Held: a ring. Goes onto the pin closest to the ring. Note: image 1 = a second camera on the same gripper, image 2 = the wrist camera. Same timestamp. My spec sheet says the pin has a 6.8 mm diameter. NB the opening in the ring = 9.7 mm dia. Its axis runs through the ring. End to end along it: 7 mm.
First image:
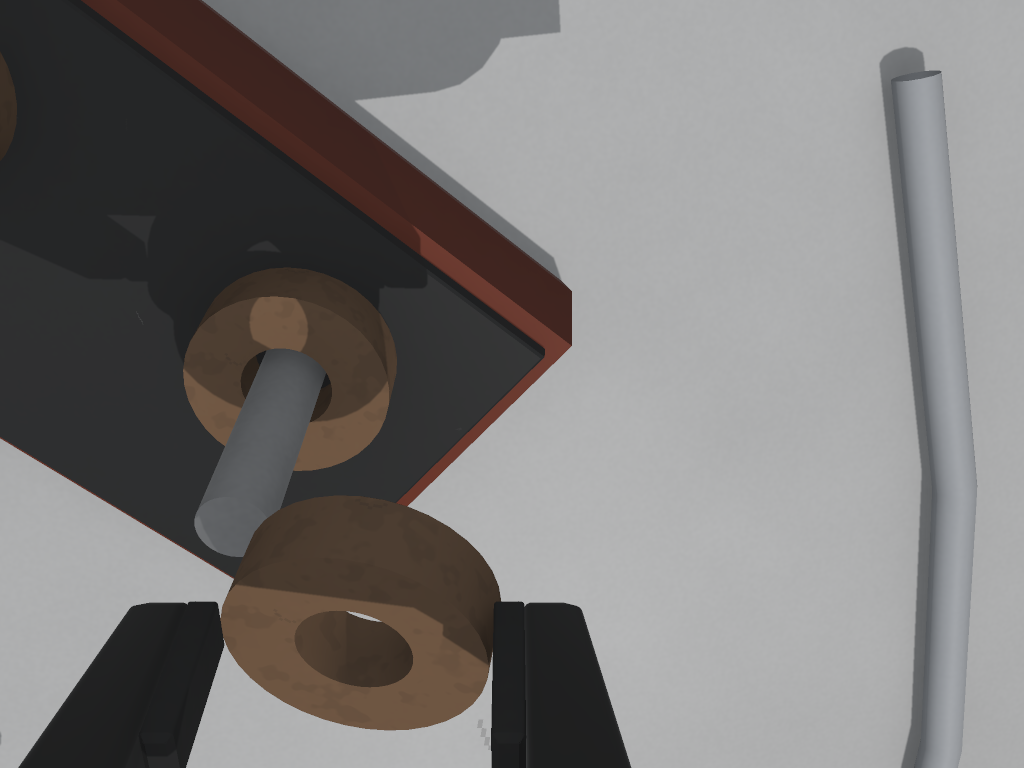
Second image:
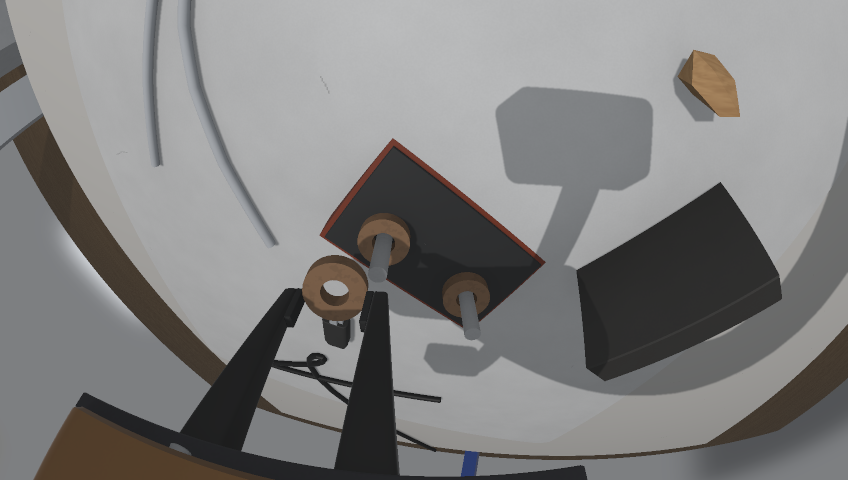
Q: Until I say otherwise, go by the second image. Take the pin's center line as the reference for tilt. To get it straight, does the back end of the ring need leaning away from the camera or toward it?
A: Away from the camera

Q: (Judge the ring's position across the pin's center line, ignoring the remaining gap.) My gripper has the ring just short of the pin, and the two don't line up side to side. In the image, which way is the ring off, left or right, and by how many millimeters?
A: Left, 13 mm

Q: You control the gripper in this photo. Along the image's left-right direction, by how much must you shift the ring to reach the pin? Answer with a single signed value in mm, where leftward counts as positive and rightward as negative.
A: -13 mm

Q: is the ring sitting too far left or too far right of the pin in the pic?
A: too far left

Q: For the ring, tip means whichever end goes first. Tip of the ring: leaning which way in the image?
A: Left

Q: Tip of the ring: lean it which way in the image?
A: Right

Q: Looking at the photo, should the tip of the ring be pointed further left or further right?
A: It should be pointed further right.
